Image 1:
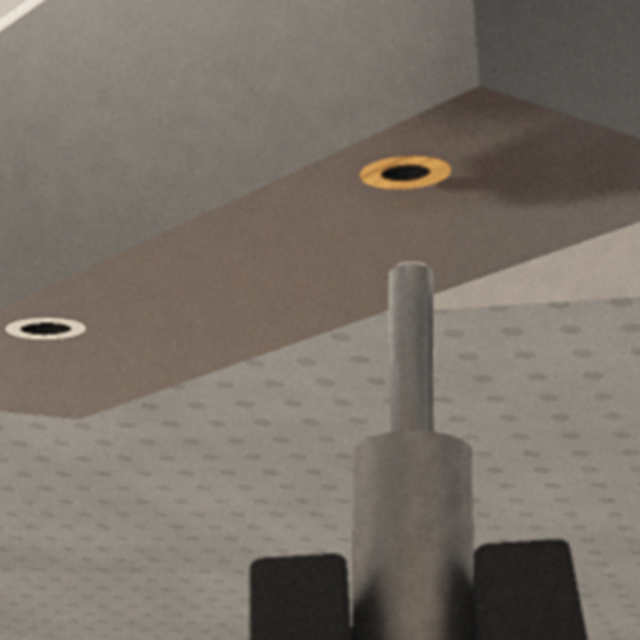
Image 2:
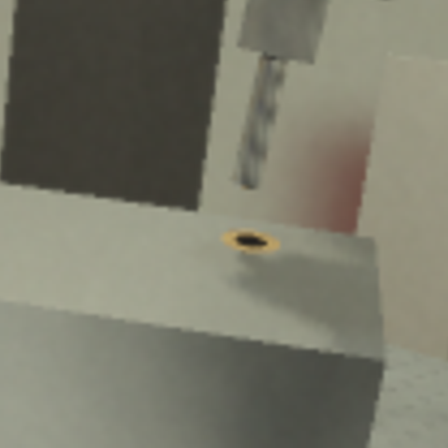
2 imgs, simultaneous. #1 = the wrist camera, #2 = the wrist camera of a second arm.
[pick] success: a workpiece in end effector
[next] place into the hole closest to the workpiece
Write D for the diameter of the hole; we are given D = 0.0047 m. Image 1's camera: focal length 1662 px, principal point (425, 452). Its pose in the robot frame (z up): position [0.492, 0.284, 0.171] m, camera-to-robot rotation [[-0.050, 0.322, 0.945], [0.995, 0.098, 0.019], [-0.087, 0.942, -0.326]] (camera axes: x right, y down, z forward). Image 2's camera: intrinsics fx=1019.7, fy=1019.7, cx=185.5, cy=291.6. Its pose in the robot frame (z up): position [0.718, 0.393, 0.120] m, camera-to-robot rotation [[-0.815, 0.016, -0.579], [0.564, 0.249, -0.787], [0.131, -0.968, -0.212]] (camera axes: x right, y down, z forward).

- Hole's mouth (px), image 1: (405, 172)
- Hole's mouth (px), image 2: (250, 241)
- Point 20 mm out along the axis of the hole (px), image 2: (270, 102)
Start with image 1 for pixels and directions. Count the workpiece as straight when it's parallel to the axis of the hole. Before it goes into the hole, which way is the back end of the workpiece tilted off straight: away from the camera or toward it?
The back end is tilted 10° toward the camera.
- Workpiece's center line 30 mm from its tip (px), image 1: (413, 583)
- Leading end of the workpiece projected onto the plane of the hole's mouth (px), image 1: (405, 181)
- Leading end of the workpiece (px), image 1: (411, 267)
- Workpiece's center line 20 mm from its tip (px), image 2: (278, 40)
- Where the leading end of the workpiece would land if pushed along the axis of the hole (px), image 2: (237, 243)
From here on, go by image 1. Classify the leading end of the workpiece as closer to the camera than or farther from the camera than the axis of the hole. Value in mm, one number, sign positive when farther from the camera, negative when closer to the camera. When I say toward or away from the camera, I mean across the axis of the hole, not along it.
2.4
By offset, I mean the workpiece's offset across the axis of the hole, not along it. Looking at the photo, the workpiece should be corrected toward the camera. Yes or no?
Yes
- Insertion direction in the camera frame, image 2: [-0.10, 0.90, 0.42]
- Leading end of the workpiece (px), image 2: (244, 187)
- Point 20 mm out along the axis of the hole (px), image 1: (420, 386)
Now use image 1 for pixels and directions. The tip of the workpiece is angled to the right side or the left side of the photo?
It is angled to the right side.
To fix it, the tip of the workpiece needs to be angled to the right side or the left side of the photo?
It needs to be angled to the left side.
